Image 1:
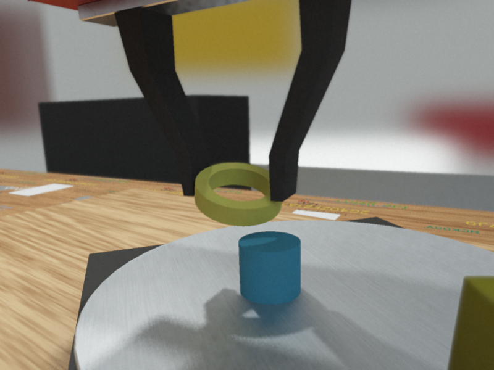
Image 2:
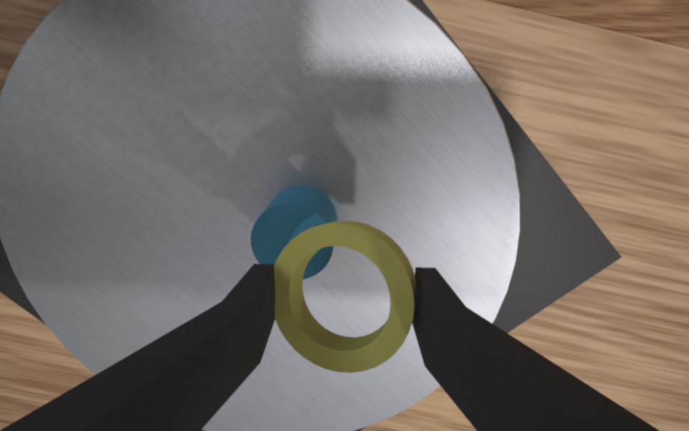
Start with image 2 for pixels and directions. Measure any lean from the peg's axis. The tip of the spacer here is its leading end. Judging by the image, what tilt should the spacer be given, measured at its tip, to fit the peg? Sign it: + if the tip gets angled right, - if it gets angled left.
-18°
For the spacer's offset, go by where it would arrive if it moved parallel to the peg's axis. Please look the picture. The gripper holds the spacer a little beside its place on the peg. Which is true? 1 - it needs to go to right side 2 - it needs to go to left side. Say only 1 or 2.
2
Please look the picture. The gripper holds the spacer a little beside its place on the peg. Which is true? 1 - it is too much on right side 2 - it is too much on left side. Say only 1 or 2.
1
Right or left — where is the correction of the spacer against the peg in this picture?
Left
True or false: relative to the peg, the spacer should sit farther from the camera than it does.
False
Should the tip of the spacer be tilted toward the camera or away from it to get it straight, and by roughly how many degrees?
Toward the camera, 11°
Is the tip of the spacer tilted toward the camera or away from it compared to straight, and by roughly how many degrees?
Away from the camera, 11°
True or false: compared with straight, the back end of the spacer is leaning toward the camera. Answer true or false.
true
